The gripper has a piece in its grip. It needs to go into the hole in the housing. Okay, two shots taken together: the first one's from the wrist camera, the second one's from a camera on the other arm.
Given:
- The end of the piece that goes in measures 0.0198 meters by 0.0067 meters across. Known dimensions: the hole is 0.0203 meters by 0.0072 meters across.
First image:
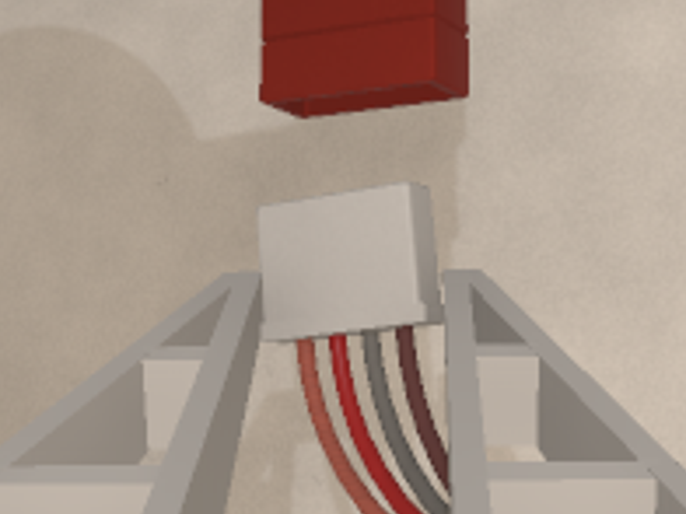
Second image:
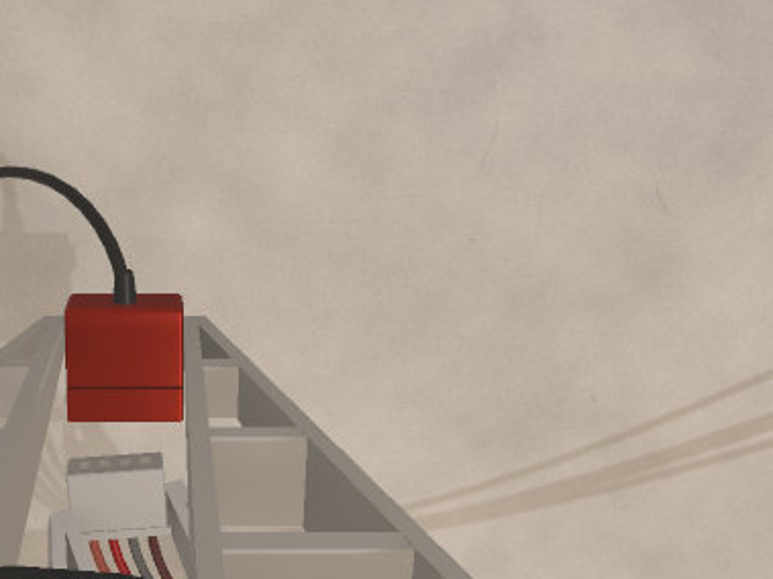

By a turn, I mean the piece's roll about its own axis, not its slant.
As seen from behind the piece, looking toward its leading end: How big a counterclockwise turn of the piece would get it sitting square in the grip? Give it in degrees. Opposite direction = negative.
-24

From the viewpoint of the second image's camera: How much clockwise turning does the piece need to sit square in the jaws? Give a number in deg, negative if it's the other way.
-24

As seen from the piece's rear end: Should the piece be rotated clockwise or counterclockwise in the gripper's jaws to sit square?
Clockwise
